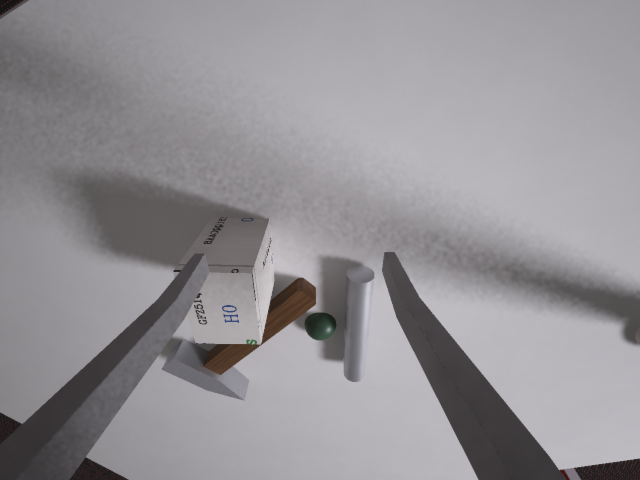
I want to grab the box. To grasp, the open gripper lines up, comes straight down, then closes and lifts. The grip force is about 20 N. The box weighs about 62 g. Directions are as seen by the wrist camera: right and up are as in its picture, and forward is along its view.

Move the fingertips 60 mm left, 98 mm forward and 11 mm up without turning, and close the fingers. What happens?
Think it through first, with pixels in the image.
Open fingertips: (179, 238) and (272, 237)
Their height above the table: 34 mm
Way in: clear.
The fingers overlap it by 40 mm from their tips.
Width at the pads: 48 mm
Once gripped, the pads press on it head-on.
Weight: about 62 g
Center of mass: (235, 277), 34 mm horizontally from the middle of where it's gripped
The pads can hold that.
Answer: It's held firmly, and lifts cleanly.
